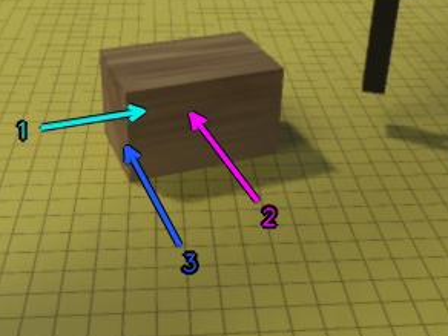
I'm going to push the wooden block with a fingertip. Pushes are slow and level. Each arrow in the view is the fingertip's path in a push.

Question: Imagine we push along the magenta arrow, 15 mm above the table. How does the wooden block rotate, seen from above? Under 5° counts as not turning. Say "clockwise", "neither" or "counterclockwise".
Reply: neither
